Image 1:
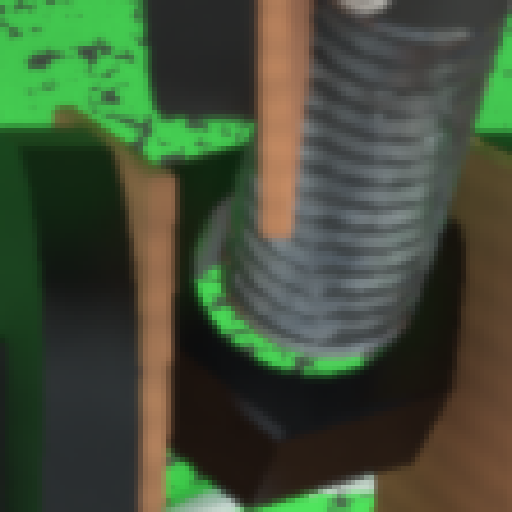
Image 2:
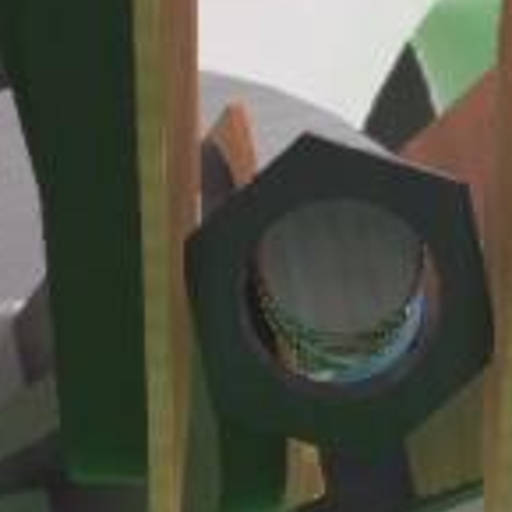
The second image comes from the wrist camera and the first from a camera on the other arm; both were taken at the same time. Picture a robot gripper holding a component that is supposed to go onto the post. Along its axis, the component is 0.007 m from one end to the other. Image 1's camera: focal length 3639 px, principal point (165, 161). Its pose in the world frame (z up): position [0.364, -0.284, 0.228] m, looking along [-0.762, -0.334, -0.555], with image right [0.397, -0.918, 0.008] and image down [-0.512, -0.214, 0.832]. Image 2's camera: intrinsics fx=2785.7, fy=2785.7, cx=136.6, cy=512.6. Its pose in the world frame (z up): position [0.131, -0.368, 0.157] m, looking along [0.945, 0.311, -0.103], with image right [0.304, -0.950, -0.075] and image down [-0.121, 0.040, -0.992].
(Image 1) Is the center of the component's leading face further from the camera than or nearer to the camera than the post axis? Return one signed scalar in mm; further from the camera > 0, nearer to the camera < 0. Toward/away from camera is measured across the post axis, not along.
2

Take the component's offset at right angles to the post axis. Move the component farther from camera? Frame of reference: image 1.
No

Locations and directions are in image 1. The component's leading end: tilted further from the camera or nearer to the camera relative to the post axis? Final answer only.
Nearer

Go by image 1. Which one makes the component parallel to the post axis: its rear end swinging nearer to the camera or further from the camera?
Nearer
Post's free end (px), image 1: (316, 284)
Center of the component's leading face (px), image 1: (305, 273)
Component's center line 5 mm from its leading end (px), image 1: (279, 332)
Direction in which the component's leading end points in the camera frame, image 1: [0.18, -0.50, -0.85]
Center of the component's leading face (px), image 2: (339, 287)
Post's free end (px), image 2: (339, 255)
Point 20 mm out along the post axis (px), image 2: (342, 194)
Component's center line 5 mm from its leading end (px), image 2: (339, 296)
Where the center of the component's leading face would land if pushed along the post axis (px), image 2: (339, 290)
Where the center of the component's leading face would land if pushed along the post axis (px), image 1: (311, 251)
